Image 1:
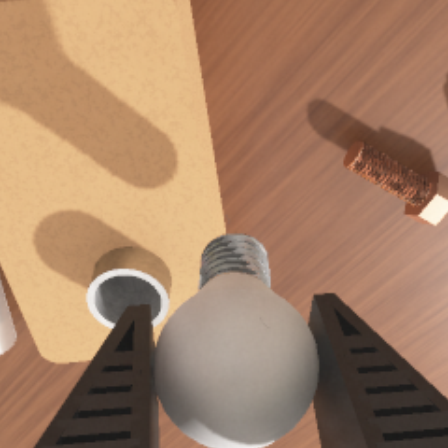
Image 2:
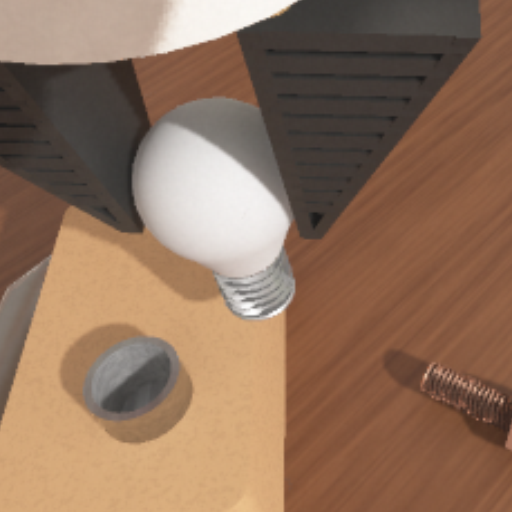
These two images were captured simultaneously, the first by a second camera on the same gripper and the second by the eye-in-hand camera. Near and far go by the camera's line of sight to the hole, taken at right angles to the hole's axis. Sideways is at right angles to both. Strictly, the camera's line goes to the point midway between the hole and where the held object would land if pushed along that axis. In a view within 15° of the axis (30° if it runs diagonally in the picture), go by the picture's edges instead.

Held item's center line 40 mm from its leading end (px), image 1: (237, 411)
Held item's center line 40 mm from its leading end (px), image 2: (203, 137)
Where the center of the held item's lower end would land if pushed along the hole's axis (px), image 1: (234, 246)
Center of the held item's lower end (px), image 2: (261, 293)
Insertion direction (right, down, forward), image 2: [0.09, 0.69, 0.72]
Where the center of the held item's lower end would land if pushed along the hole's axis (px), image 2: (266, 308)
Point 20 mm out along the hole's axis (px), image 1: (115, 365)

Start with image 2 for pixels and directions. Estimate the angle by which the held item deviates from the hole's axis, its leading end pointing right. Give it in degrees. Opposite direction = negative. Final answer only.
0
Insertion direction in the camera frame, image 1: [-0.04, -0.62, 0.79]
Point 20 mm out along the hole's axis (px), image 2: (90, 313)
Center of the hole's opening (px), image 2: (131, 376)
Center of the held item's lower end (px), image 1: (234, 259)
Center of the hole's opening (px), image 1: (128, 302)

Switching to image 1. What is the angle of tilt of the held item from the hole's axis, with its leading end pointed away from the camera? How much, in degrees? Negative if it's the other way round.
-1
